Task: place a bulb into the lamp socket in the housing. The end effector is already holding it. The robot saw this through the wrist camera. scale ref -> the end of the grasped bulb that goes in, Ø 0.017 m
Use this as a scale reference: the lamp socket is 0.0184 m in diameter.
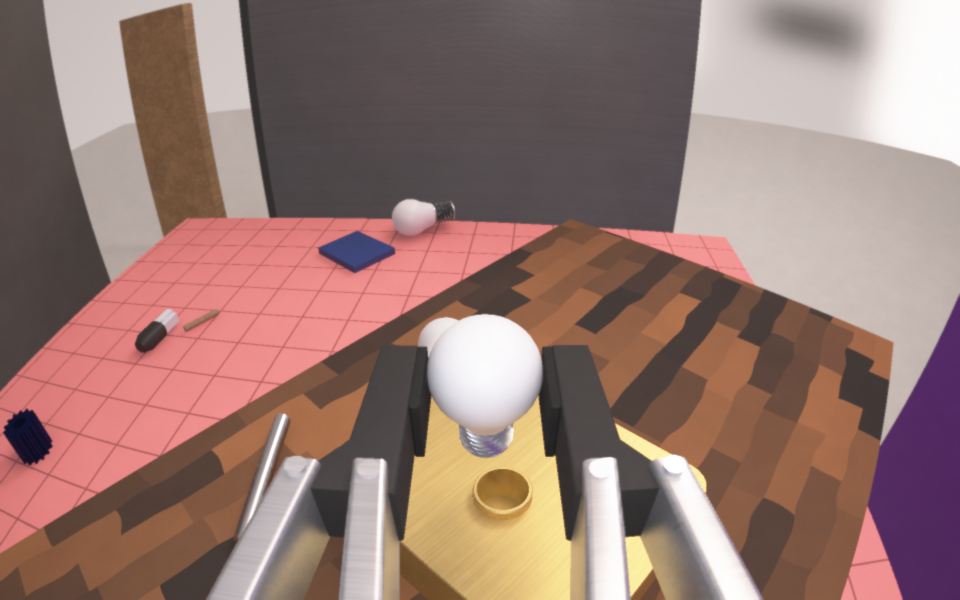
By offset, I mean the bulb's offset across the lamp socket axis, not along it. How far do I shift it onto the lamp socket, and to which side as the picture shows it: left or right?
5.9 mm to the right
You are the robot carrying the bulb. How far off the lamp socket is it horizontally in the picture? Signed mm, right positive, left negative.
-5.9 mm
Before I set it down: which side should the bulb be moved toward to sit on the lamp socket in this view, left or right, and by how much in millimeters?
Right, 5.9 millimeters
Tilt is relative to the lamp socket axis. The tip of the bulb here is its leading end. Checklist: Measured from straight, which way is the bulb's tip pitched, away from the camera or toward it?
The tip is pitched 15.6° away from the camera.
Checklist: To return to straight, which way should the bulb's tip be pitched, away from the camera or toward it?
The tip should be pitched 15.6° toward the camera.
